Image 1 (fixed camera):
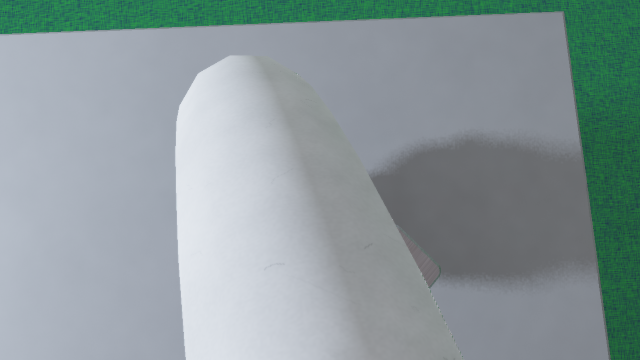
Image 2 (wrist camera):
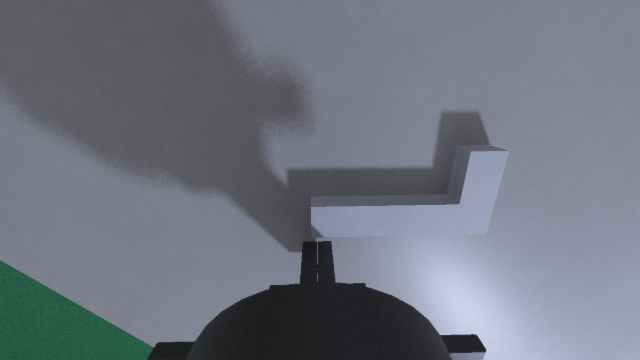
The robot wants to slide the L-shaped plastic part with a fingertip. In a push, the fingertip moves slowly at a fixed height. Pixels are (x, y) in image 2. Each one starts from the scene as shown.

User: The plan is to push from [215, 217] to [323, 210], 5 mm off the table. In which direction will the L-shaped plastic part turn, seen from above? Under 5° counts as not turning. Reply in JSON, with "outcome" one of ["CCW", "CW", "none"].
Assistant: {"outcome": "none"}

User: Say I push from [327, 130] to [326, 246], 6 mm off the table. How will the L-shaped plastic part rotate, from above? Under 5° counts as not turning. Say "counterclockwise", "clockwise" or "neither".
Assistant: counterclockwise

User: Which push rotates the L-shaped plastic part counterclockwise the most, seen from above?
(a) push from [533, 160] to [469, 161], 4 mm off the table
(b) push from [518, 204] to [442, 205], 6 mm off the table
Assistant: (a)

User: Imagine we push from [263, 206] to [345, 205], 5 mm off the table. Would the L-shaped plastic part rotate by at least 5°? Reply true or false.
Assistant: false

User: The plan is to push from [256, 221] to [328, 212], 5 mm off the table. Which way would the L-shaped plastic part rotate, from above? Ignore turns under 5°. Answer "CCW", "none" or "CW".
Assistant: none

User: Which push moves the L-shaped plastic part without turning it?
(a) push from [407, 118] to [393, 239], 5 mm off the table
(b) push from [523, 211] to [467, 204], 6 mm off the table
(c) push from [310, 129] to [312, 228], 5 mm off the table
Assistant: (b)

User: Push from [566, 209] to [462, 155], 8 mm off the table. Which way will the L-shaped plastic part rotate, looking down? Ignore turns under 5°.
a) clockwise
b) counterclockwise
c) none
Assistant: b

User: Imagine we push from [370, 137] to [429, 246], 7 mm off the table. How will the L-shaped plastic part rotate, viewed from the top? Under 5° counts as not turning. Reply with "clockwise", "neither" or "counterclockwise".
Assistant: counterclockwise
